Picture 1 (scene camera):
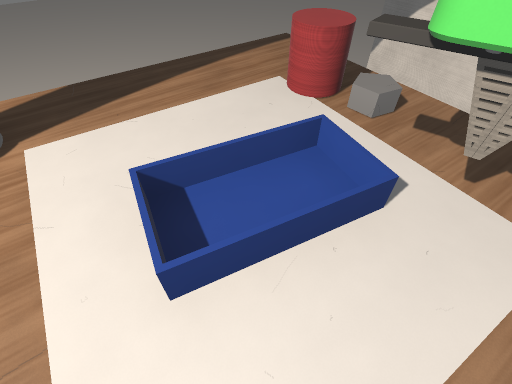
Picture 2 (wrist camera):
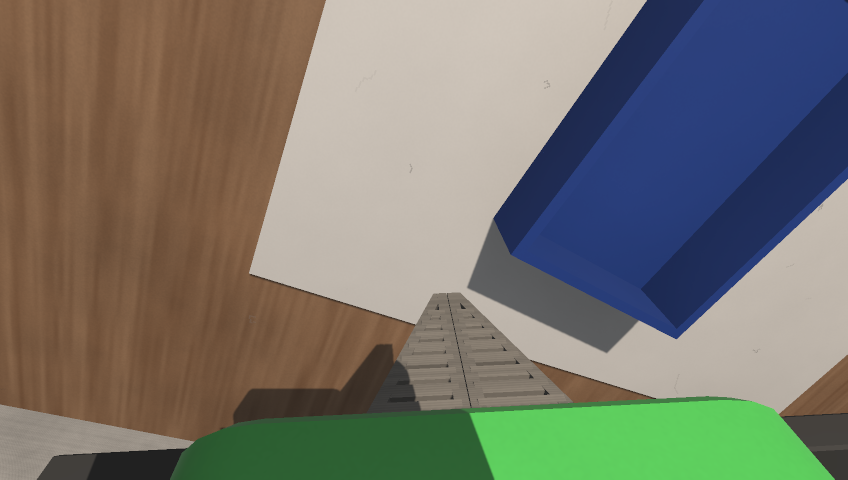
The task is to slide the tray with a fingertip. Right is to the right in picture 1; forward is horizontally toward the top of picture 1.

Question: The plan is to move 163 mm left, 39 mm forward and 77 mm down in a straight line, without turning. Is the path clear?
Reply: No
